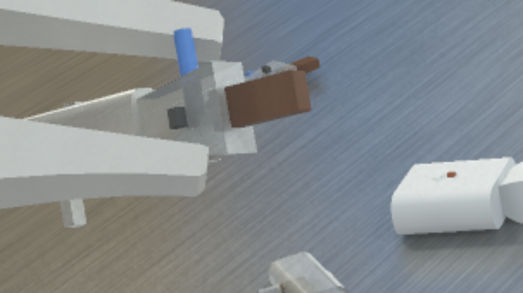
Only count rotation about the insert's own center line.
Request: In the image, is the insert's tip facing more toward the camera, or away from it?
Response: toward
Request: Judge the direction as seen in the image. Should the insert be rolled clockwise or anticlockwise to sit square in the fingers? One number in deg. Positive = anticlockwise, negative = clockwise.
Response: -25
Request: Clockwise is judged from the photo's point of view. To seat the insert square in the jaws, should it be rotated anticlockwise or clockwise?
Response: clockwise
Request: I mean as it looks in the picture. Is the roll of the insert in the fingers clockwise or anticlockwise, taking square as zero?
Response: anticlockwise
